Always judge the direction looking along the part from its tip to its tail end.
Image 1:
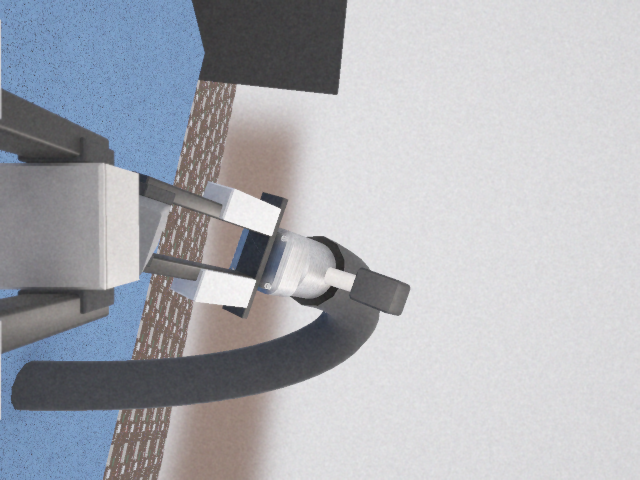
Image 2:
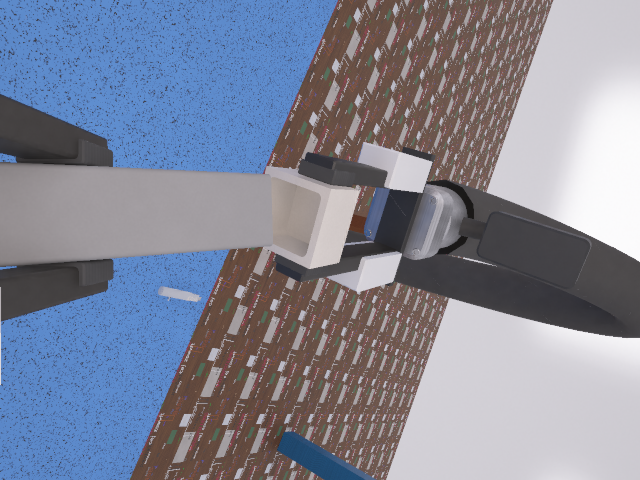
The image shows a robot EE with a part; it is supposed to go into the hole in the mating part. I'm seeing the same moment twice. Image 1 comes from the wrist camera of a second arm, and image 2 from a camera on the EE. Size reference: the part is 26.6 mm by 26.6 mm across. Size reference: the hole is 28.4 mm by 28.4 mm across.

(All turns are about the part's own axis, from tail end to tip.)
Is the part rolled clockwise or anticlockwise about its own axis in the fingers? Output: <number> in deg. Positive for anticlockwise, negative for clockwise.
0
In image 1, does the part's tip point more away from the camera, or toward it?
Toward
